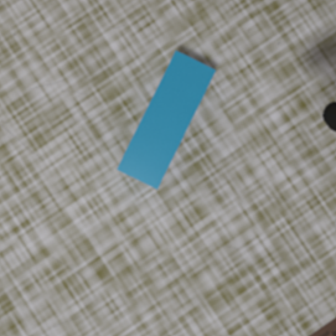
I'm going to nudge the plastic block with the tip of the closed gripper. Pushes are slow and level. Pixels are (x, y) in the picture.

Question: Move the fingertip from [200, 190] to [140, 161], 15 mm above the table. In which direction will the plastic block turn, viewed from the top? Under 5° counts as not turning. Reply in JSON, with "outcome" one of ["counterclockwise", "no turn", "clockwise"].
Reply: {"outcome": "clockwise"}

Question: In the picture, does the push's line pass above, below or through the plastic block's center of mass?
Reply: Below it

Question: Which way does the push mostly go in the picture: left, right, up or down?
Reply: left
